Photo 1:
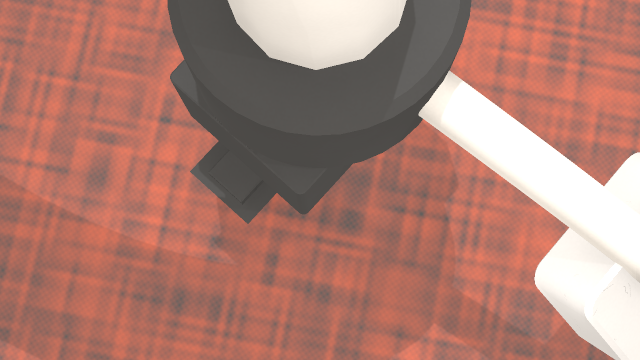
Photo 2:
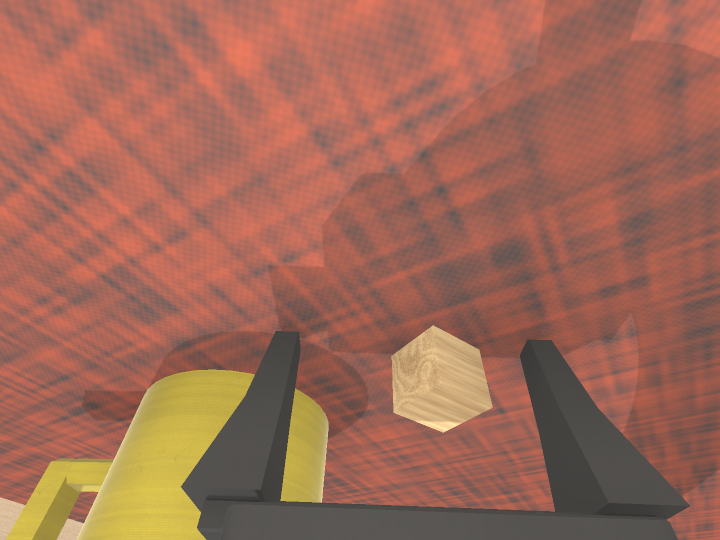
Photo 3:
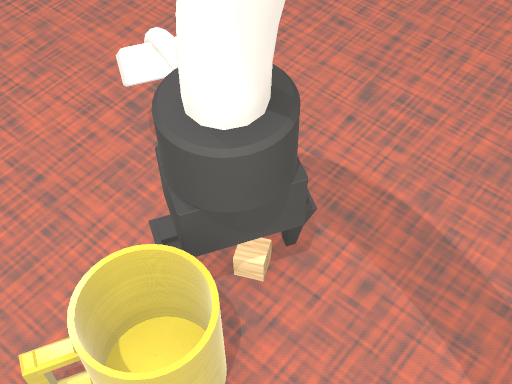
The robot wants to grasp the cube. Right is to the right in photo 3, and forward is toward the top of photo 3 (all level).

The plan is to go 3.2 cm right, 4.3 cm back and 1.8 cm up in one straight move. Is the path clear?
No
